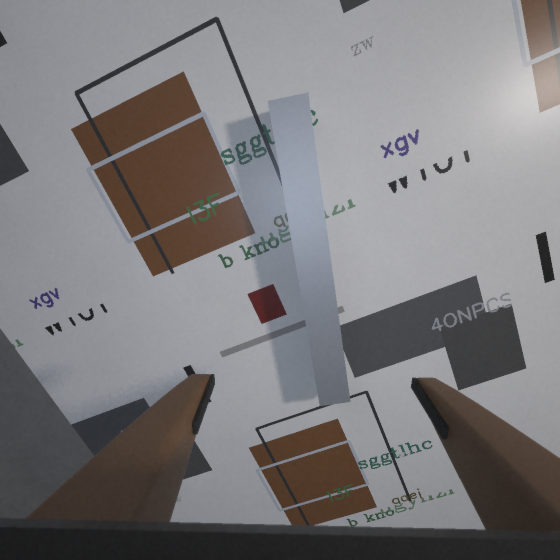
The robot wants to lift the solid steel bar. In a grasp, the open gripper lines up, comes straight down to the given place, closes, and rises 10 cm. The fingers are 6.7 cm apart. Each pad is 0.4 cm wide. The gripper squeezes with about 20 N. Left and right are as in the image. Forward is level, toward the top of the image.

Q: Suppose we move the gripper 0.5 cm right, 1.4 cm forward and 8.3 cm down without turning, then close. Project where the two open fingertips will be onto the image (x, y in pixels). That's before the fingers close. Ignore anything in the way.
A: [252, 274] and [368, 275]

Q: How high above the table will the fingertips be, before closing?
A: 0.7 cm

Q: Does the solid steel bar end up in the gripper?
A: Yes.

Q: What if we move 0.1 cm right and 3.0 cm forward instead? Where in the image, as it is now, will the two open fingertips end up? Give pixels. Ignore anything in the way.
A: [212, 295] and [425, 298]

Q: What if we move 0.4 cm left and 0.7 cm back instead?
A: [205, 396] and [397, 399]

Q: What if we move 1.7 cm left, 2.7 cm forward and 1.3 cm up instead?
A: [140, 321] and [380, 325]

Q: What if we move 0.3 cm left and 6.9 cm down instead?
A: [237, 304] and [358, 306]

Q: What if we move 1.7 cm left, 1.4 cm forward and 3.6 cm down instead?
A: [191, 303] and [344, 305]
